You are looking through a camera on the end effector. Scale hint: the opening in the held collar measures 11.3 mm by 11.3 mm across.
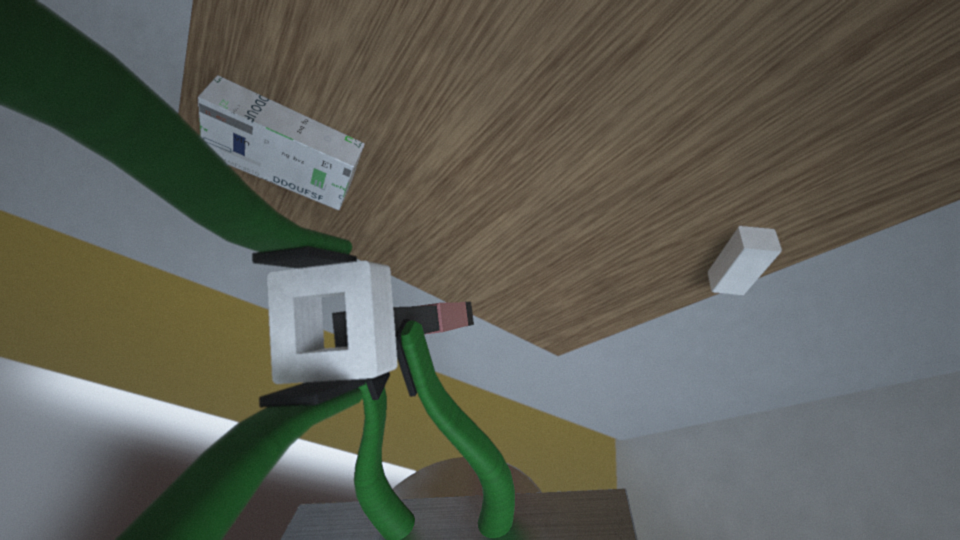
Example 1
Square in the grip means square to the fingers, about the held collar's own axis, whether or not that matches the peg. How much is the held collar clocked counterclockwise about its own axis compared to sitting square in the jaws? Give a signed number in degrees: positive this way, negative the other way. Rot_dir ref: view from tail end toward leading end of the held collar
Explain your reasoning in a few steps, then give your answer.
Across its leading end, its midline runs from [342, 270] to [349, 372]
Square in the fingers, that would run from [342, 270] to [349, 372]
So it's rolled about 0°
=> 0
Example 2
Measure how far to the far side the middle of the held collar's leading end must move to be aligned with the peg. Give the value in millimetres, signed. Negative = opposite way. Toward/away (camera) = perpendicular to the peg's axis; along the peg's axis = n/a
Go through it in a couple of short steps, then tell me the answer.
Leading end at [346, 320], peg at [349, 329]
Gap along the axis ≈ 2.6 mm
Pushed straight on, it lands at [351, 320]
Its miss has a component of 3.1 px to the near side
Scale that way ≈ 4.11 px/mm
Offset = 3.1 / 4.11 = 0.8 mm
=> 0.8
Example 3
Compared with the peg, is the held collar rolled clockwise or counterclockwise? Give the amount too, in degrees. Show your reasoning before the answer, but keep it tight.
Across its leading end, its midline runs from [342, 270] to [349, 372]
Matched to the peg, that would run from [341, 270] to [351, 372]
So it's rolled about 2° clockwise
=> clockwise, 2°
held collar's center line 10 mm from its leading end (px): [321, 323]
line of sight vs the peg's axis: 28°
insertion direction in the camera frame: [0.20, 0.07, 0.98]
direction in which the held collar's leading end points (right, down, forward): [0.20, 0.07, 0.98]
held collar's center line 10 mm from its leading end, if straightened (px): [321, 323]
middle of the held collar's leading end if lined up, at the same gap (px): [343, 330]
